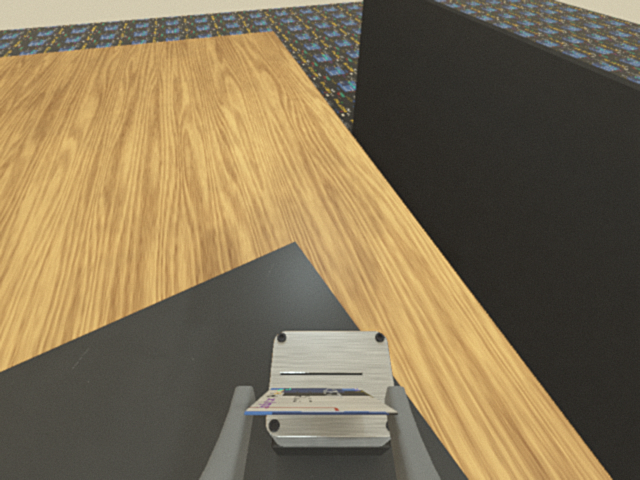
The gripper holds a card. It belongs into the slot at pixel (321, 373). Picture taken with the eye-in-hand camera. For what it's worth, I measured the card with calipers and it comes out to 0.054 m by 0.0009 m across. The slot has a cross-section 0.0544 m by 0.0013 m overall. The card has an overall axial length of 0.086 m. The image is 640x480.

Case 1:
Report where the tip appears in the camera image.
(315, 388)

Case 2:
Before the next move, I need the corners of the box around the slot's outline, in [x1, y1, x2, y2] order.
[281, 372, 360, 374]

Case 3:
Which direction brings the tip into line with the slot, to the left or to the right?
Right

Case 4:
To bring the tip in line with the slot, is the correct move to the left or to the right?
Right

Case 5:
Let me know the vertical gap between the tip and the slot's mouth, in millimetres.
10.8 mm

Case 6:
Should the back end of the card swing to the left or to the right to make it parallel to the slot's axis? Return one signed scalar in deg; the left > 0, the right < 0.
1.8

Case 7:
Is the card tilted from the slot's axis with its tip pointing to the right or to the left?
Left

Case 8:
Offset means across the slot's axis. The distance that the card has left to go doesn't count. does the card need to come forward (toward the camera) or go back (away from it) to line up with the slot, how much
back, 12.3 mm

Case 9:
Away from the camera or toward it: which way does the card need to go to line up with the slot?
away

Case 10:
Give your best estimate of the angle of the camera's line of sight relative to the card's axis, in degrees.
5.4°

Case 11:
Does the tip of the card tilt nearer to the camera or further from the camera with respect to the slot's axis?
Further

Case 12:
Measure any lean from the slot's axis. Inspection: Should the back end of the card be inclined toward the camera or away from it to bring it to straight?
The back end should be inclined 20.3° away from the camera.

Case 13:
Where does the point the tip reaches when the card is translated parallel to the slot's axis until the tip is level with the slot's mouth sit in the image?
(316, 393)

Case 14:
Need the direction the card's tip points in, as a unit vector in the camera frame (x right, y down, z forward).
[-0.04, 0.36, 0.93]
